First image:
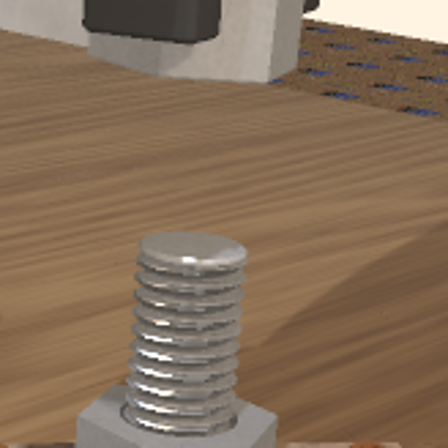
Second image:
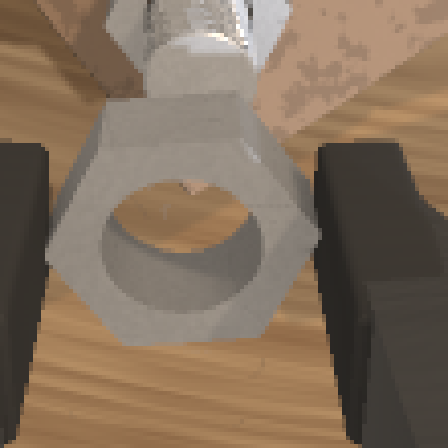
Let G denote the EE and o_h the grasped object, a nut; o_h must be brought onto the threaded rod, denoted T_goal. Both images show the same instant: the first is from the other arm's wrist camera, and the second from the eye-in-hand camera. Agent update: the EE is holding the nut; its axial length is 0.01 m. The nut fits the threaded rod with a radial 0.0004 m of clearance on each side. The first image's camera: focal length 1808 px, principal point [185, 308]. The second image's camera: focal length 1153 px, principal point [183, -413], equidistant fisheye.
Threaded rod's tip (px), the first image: [193, 244]
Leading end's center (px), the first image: [193, 63]
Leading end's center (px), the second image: [181, 191]
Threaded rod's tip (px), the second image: [200, 83]
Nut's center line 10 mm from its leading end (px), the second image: [181, 247]
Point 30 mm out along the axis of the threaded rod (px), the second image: [206, 233]
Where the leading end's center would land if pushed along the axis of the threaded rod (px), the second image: [182, 104]
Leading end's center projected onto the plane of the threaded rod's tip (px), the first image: [179, 237]
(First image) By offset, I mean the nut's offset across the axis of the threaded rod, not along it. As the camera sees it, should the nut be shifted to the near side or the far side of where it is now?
the near side
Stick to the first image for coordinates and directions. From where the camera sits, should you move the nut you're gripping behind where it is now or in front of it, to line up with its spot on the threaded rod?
In front
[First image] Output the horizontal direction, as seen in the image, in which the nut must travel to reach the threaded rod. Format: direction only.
right
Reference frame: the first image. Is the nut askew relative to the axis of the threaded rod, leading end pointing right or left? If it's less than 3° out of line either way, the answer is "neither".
neither
